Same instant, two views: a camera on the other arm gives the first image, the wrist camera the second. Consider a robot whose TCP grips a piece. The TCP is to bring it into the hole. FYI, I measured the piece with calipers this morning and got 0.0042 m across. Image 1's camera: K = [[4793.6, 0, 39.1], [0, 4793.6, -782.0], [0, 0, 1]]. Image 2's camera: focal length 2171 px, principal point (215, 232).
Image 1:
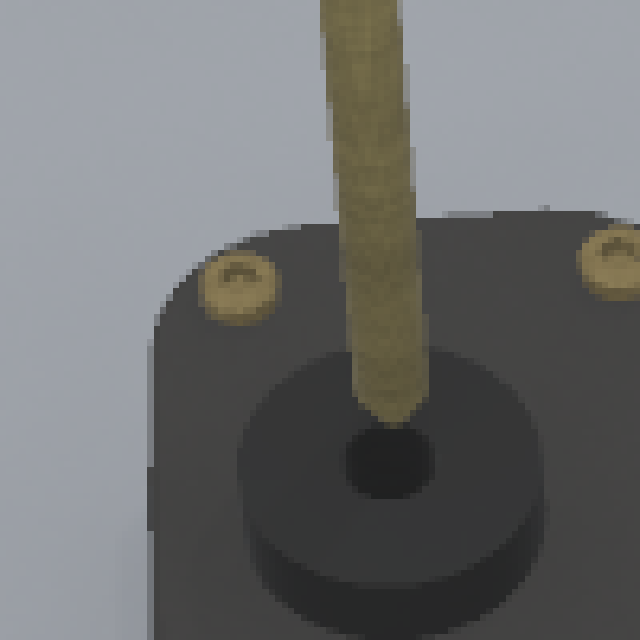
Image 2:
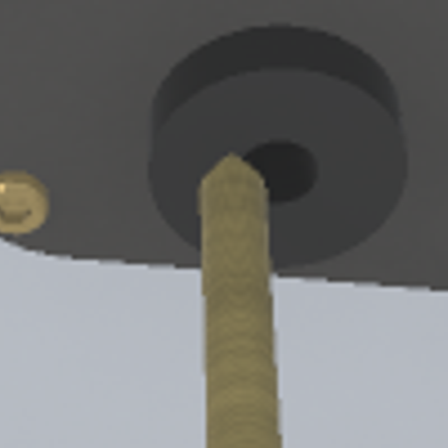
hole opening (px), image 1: (389, 461)
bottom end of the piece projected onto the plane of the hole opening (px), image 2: (231, 162)
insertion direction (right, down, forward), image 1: [0.10, 0.81, 0.58]
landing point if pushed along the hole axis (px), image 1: (394, 416)
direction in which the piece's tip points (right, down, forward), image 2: [-0.02, -0.66, 0.75]
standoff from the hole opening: 0 mm
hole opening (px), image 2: (278, 172)
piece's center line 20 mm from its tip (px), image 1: (373, 168)
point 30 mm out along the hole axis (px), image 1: (356, 82)
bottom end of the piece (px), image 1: (394, 415)
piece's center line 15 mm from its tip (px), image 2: (238, 323)
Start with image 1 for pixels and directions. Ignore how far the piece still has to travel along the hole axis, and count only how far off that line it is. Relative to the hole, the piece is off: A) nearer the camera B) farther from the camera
B
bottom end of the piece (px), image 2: (231, 164)
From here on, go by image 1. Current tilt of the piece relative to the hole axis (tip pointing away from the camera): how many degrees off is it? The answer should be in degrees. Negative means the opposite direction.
0
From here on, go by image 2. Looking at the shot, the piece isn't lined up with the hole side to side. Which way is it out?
Left
